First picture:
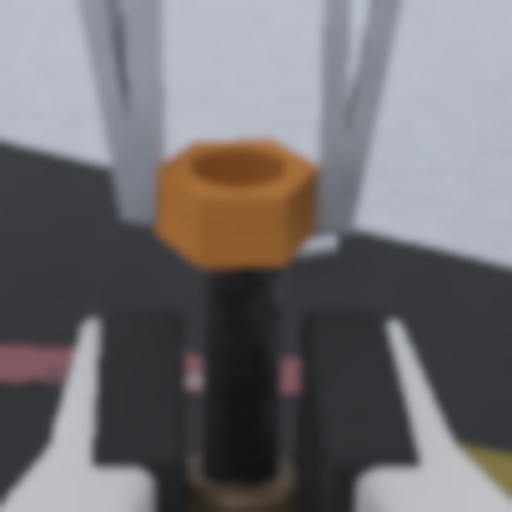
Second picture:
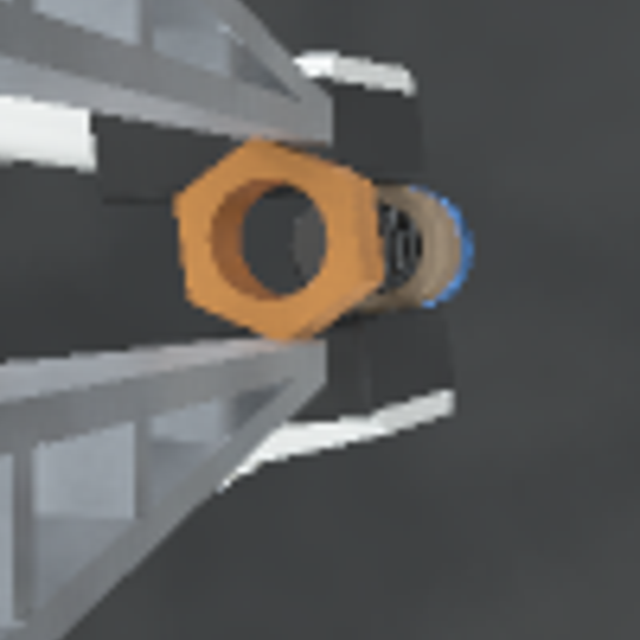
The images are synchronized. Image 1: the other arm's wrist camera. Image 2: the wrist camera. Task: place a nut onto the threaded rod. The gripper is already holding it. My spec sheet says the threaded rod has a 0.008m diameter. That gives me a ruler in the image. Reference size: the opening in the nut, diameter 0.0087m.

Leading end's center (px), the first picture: (237, 235)
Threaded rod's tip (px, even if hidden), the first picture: (244, 247)
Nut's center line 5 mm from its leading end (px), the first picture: (238, 185)
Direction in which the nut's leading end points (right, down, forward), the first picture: [0.02, 0.93, 0.36]
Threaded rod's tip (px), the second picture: (340, 246)
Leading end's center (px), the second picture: (296, 240)
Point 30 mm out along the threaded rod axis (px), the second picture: (268, 244)
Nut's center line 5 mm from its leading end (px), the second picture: (276, 240)
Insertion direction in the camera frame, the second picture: [-0.02, -0.11, 0.99]
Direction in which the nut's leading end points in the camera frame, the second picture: [0.10, -0.10, 0.99]
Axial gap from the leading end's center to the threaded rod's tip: 2 mm
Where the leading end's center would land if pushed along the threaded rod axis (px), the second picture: (301, 240)
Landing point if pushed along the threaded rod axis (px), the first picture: (237, 258)
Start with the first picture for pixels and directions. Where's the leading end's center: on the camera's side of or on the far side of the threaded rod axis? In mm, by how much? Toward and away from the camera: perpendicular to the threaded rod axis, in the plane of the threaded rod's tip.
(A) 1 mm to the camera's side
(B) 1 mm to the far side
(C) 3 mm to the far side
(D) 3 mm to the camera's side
D
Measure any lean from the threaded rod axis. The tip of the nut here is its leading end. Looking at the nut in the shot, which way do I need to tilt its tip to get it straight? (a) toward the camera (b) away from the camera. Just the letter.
a
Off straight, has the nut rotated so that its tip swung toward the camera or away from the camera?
Away from the camera
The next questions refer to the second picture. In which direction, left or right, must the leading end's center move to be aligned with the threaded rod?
Right
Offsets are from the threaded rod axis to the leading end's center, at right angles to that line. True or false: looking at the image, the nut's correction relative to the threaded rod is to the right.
True
